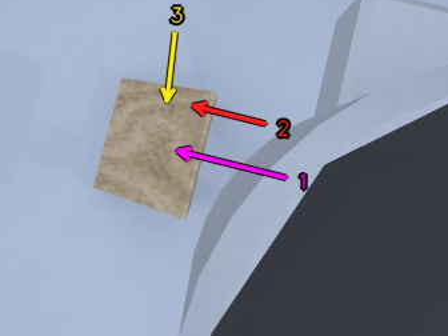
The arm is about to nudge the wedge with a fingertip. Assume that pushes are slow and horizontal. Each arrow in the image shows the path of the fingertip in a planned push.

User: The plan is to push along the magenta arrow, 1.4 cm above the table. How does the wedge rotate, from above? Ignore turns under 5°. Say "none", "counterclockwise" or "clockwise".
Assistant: none
